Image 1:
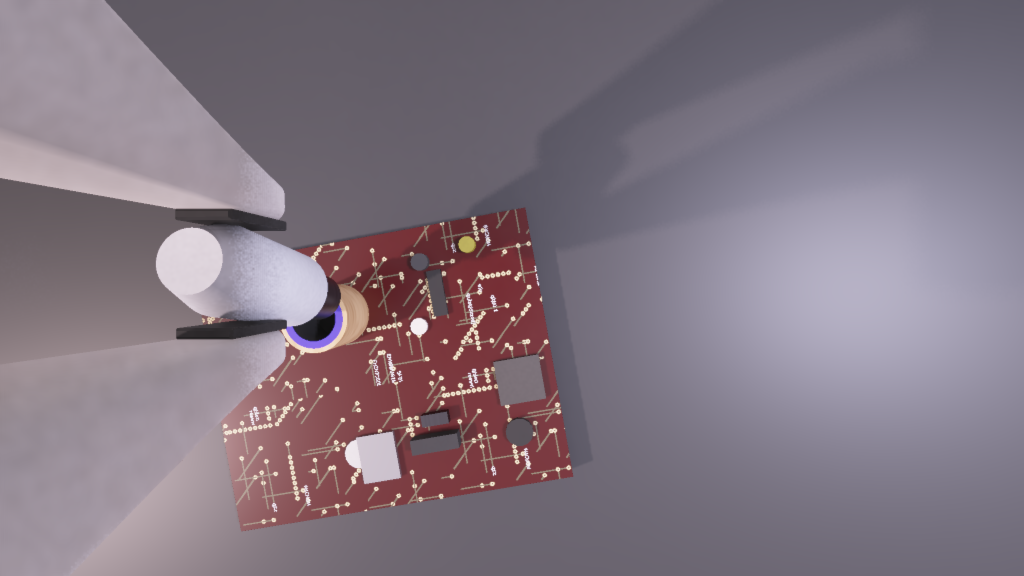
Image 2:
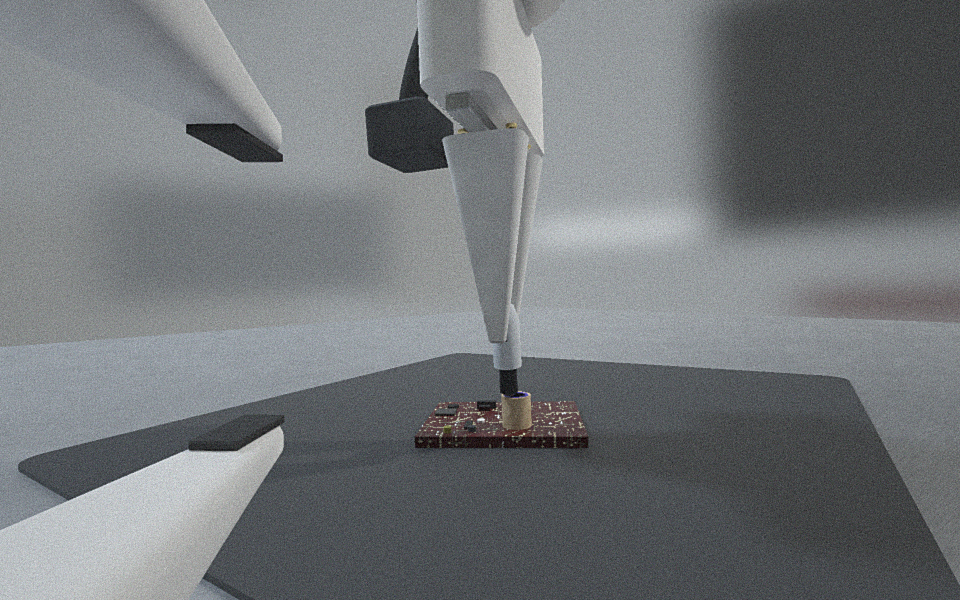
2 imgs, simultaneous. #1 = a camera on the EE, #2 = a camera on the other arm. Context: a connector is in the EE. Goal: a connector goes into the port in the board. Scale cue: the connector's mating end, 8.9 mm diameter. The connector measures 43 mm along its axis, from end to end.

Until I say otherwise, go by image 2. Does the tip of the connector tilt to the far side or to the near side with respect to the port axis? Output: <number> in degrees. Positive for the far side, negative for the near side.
8
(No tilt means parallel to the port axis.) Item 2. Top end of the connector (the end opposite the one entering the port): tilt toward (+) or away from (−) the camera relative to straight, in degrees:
8°
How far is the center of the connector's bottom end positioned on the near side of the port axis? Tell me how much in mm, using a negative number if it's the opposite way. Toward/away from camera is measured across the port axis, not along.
4
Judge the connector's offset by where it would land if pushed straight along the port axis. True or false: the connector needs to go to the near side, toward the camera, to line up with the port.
False
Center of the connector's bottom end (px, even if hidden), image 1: [321, 297]
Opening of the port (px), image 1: [313, 318]
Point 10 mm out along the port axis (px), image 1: [292, 322]
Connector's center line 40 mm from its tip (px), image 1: [203, 264]
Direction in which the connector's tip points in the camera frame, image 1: [0.04, 0.12, 0.99]
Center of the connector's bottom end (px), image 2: [509, 393]
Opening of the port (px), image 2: [516, 394]
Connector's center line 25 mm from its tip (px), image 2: [506, 343]
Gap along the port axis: 2 mm
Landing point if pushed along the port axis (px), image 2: [509, 396]
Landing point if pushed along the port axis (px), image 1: [324, 297]
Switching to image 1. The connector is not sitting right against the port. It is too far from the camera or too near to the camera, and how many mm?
Too near to the camera, by 3 mm.
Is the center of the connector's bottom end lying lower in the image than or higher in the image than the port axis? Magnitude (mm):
Higher, 4 mm
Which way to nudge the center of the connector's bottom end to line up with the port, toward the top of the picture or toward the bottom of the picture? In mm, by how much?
Down, 4 mm
